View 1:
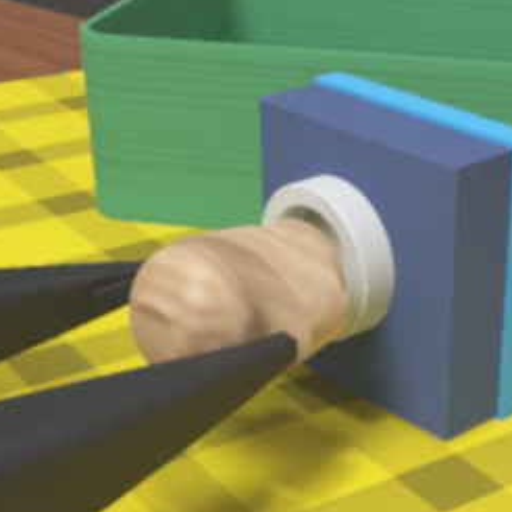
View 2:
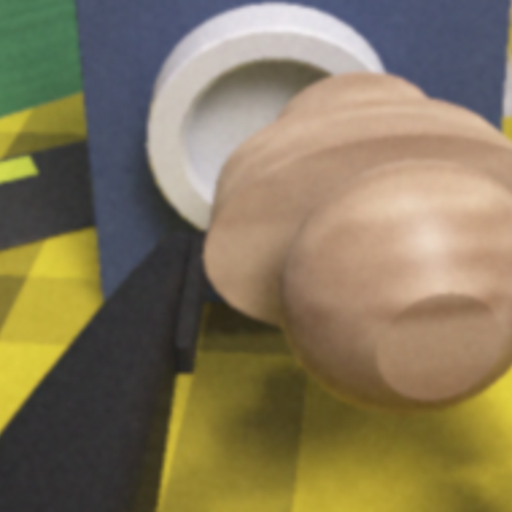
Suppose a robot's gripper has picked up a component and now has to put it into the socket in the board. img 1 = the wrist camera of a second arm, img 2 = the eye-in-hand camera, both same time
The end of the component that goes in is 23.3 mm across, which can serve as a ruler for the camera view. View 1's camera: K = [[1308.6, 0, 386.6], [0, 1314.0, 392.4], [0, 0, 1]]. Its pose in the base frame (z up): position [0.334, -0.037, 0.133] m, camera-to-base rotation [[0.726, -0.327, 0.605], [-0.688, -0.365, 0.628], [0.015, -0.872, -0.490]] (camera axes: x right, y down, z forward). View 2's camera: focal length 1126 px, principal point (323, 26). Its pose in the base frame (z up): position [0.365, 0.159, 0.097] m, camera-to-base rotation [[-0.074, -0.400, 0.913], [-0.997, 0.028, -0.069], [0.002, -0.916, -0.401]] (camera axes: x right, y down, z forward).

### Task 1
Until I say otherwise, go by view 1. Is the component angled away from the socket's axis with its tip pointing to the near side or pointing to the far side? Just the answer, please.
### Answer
far side
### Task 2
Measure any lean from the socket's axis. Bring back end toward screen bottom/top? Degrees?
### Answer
Toward screen top, 2°
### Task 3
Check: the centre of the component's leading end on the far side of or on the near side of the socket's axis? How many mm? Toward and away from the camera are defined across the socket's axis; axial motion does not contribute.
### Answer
near side, 10 mm
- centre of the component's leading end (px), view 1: (304, 274)
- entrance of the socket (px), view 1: (310, 264)
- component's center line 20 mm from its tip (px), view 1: (230, 304)
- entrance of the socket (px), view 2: (274, 143)
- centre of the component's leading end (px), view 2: (353, 152)
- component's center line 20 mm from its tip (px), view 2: (391, 238)
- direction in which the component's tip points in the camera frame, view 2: [-0.19, -0.37, 0.91]
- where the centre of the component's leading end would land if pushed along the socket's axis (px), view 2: (345, 115)
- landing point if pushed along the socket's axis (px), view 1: (340, 261)
